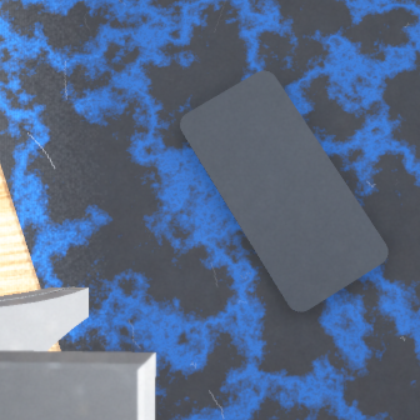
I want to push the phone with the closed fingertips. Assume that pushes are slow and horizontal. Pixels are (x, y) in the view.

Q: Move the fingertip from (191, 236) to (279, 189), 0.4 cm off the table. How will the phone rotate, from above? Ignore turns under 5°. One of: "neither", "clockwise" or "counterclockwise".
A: neither

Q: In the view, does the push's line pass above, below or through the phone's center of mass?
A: Through it

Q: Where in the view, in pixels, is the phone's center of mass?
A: (281, 188)

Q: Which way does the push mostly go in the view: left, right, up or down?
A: right
